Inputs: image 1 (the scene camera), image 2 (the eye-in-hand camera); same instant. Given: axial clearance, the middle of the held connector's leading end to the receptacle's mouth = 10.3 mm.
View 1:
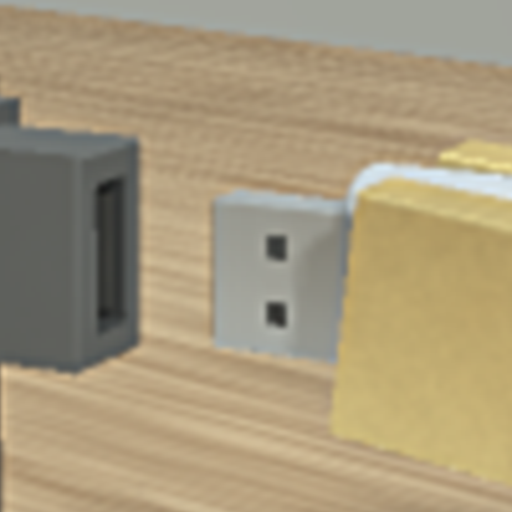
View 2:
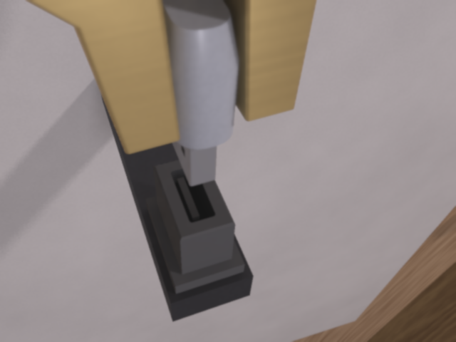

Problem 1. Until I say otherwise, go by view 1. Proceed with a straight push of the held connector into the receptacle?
Yes. It's lined up and straight, so slide it straight in.
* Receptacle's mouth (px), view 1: (111, 254)
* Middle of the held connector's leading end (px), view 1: (224, 267)
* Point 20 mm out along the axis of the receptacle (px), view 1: (336, 281)
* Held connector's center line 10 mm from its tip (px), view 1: (339, 281)
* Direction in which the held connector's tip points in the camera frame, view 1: [-0.86, -0.09, 0.50]
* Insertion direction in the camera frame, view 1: [-0.86, -0.09, 0.50]
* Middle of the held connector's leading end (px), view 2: (191, 157)
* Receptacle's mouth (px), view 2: (192, 193)
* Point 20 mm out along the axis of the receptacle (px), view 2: (191, 117)
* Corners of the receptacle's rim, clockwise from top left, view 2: (169, 171), (194, 165), (216, 215), (190, 223)
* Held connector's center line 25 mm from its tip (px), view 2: (189, 34)
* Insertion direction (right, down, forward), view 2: [-0.05, 0.63, 0.78]
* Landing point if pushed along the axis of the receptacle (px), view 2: (192, 193)
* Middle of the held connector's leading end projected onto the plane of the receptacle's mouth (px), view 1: (111, 254)
